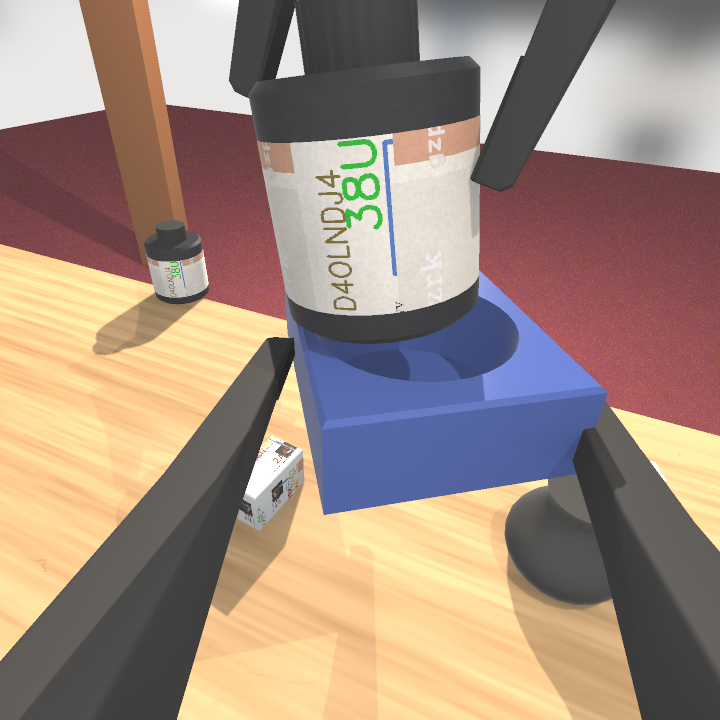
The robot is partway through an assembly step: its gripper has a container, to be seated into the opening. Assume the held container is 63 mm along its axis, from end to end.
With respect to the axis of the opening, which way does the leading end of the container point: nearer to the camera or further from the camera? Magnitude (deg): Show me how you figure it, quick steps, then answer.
If it were straight, the container would be seen about 64° from end-on
It's seen about 67° from end-on
Its rear end leans 67 - 64 = 3° further from the camera, so its leading end points nearer to the camera
Answer: nearer, 3 degrees

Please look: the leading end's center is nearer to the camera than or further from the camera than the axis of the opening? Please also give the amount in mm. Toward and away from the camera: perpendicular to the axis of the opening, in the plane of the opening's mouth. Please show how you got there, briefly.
Leading end at (383, 303), opening at (415, 323)
Gap along the axis ≈ 3.7 mm
Pushed straight in, it lands at (382, 317)
Its miss has a component of 3.8 px further from the camera
Scale that way ≈ 1.9 px/mm
Offset = 3.8 / 1.9 = 2.0 mm
Answer: further, 2.0 mm

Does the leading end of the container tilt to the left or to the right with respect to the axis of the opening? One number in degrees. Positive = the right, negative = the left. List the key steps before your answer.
Leading end at (383, 303)
50 mm back along its center line: (362, 72)
If it were straight, that would be at (395, 71)
The difference has a component of 34.1 px to the left
At about 5.09 px/mm, that's 34.1 / 5.09 = 6.7 mm
Its rear end leans asin(6.7 / 50) = 8° that way, so its leading end points to the right
Answer: 8
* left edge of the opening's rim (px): (315, 316)
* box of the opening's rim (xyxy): [314, 281, 518, 381]
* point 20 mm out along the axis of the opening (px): (422, 245)
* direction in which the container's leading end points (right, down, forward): [0.11, 0.87, 0.49]
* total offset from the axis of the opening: 8.4 mm
